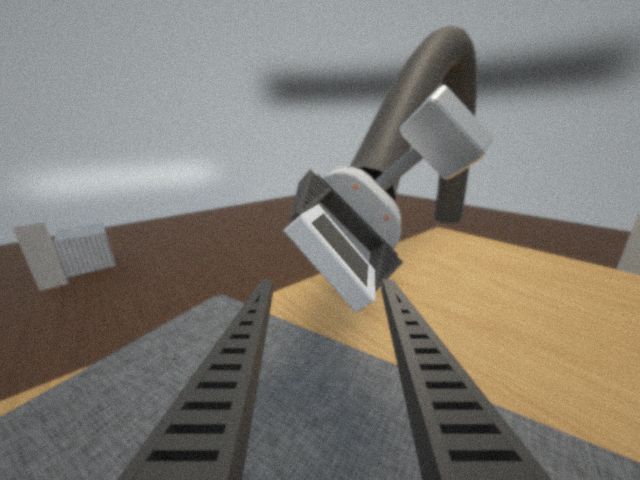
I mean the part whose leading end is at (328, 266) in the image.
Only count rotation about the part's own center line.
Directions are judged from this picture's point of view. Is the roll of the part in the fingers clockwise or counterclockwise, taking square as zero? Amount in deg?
4° clockwise
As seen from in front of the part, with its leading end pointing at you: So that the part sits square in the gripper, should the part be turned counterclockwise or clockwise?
Counterclockwise
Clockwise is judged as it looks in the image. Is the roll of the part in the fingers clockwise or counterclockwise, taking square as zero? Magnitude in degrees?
4° clockwise
